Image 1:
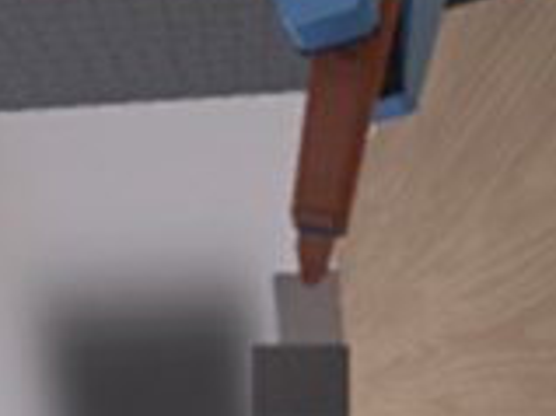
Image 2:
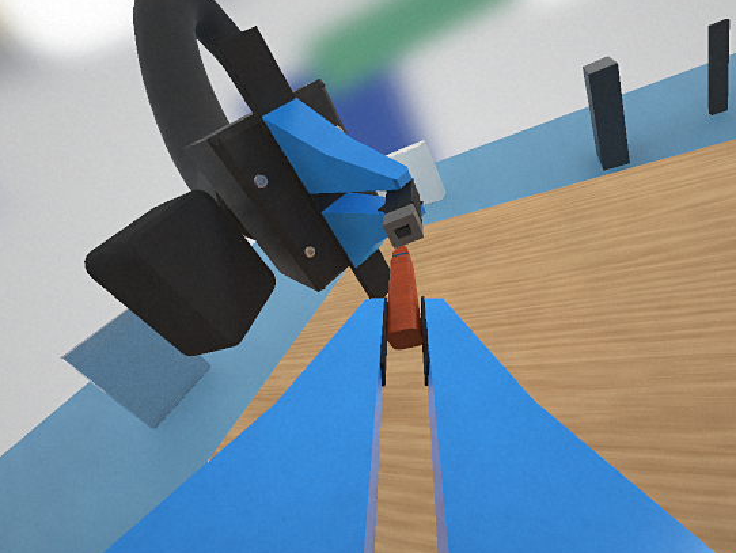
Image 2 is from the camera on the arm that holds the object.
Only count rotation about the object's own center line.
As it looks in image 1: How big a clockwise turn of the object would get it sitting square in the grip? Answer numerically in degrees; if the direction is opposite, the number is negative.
-18
